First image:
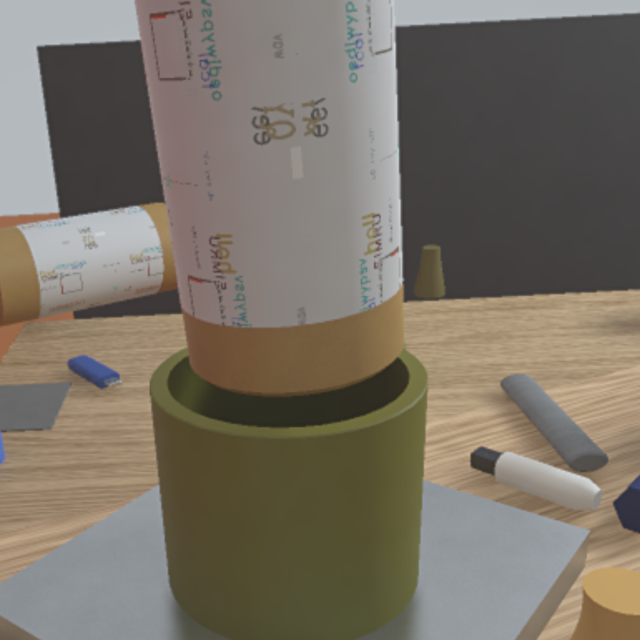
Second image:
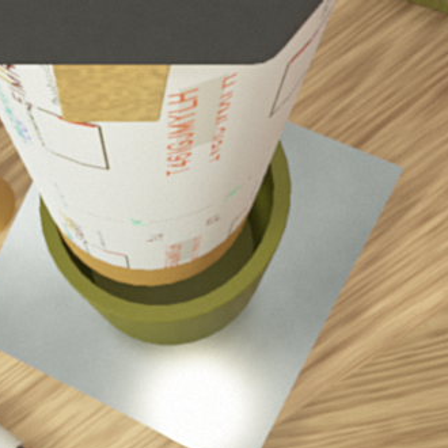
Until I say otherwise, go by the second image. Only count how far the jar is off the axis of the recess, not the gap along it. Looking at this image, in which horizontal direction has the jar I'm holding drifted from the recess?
To the left.
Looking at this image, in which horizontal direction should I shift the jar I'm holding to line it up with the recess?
To the right.
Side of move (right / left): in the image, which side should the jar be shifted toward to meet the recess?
Right
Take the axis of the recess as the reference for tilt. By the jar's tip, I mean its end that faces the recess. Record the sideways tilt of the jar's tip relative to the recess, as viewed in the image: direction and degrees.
Left, 4°
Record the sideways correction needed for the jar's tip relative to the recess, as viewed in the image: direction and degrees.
Right, 4°
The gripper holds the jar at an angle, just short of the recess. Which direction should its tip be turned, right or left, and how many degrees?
Right, 4 degrees
